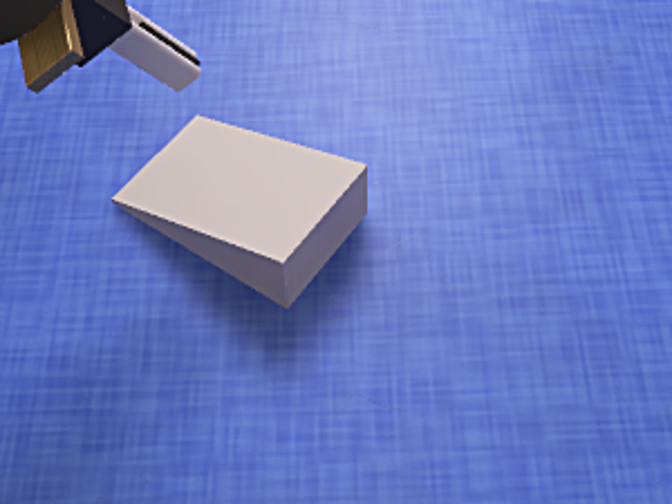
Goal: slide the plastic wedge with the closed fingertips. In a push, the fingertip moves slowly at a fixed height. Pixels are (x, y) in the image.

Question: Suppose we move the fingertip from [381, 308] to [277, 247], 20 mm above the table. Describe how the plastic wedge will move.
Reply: It slides, and turns clockwise by about 20° (seen from above).
